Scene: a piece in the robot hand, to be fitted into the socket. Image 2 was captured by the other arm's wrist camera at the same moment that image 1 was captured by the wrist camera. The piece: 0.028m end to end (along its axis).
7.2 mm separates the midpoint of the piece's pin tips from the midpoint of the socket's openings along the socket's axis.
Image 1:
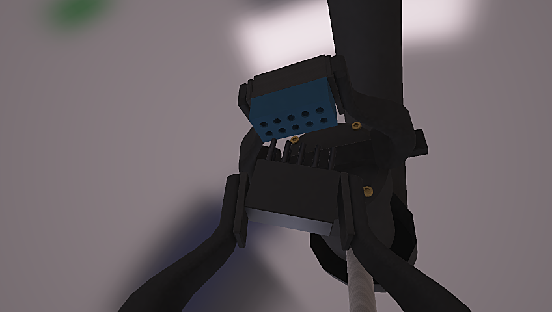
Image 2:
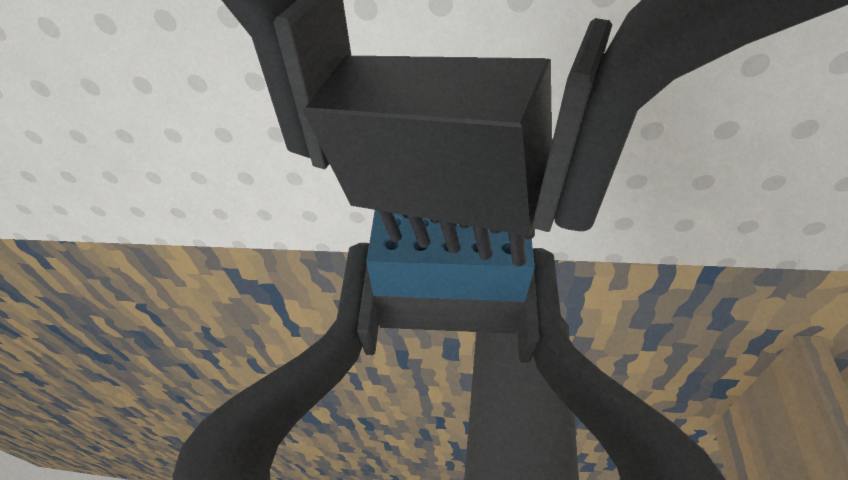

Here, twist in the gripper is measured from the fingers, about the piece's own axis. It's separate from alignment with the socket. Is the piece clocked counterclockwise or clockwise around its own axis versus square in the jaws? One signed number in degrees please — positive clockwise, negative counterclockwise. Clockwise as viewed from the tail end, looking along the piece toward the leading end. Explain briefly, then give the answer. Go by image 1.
Across its leading end, its midline runs from [272, 144] to [335, 153]
Square in the fingers, that would run from [272, 143] to [335, 153]
So it's rolled about 0°
So: 0

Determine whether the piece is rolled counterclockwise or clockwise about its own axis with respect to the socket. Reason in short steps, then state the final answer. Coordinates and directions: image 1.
Across its leading end, its midline runs from [272, 144] to [335, 153]
Matched to the socket, that would run from [274, 150] to [334, 146]
So it's rolled about 19° clockwise
So: Clockwise

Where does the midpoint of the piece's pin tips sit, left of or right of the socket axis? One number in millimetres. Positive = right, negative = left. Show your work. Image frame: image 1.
Leading end at [303, 148], socket at [293, 122]
Gap along the axis ≈ 7.2 mm
Pushed straight in, it lands at [302, 133]
Its miss has a component of 9.3 px right
Scale that way ≈ 2.83 px/mm
Offset = 9.3 / 2.83 = 3.3 mm
So: 3.3

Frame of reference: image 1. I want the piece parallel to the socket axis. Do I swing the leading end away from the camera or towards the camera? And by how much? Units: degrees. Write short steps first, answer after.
If it were straight, the piece would be seen about 51° from end-on
It's seen about 55° from end-on
Its tail end leans 55 - 51 = 4° away from the camera, so its leading end points towards the camera
So: 4 degrees away

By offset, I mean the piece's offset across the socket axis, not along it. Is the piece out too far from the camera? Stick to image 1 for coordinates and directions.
Yes

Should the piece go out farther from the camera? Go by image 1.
No
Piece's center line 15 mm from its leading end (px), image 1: [295, 186]
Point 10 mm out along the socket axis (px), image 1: [293, 145]
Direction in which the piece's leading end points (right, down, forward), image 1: [0.22, -0.83, 0.51]
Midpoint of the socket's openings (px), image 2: [450, 234]
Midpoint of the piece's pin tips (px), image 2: [459, 235]
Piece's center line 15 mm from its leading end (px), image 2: [441, 165]
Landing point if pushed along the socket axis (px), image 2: [458, 262]
